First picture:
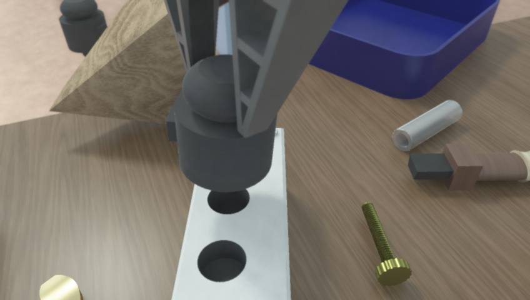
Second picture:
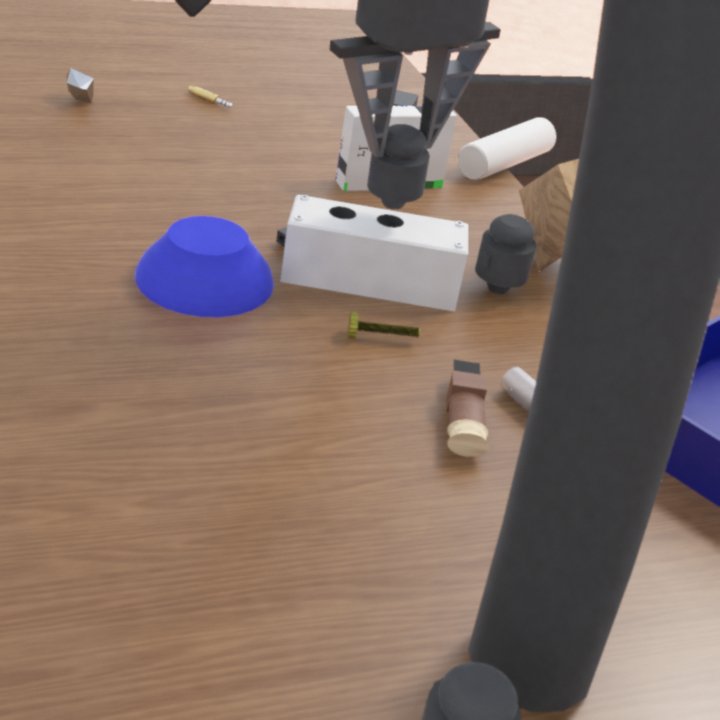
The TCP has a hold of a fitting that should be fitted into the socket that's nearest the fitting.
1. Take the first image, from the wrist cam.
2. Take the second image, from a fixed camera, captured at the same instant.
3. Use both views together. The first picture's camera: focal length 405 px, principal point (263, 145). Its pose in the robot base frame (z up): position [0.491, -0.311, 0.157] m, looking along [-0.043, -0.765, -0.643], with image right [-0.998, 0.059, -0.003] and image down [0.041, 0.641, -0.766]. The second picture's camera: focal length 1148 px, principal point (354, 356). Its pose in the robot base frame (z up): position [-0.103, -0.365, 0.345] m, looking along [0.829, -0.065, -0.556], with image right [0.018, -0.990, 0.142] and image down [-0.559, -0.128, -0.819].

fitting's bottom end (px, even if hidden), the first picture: (226, 178)
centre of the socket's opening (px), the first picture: (228, 198)
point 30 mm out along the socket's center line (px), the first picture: (223, 138)
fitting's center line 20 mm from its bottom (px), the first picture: (226, 138)
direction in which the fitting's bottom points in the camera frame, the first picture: [-0.07, 0.75, 0.66]
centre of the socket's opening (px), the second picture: (390, 220)
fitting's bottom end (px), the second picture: (392, 204)
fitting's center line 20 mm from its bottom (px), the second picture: (397, 173)
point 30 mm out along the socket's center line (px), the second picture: (398, 174)
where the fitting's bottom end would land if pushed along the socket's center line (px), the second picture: (389, 220)
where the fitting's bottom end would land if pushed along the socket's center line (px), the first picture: (227, 198)
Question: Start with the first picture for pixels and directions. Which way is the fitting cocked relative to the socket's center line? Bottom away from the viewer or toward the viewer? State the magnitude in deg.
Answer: 2° away
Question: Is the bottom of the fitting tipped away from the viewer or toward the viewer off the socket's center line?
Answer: away
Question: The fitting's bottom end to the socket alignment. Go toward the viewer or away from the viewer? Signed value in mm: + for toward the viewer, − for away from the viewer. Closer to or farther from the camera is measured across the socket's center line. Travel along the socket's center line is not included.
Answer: -0.2
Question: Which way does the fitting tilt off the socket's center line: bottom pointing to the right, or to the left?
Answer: left
